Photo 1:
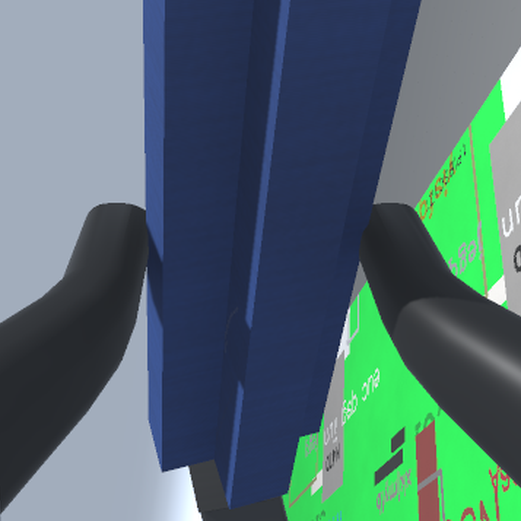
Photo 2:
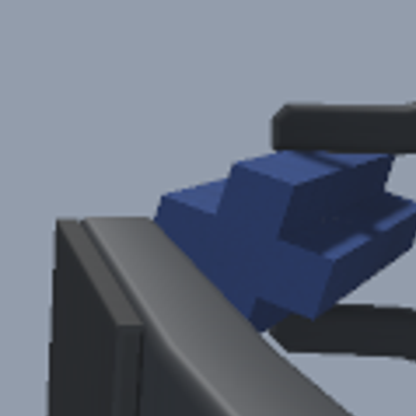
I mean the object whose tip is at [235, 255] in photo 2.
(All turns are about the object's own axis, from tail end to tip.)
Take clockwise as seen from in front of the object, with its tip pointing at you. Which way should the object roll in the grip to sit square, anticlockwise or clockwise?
Anticlockwise
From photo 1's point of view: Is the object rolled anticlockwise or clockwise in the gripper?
Anticlockwise
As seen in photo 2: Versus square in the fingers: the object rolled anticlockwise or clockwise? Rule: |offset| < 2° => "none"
Clockwise
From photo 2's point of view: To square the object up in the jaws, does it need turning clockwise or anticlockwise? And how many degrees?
Anticlockwise, 16°
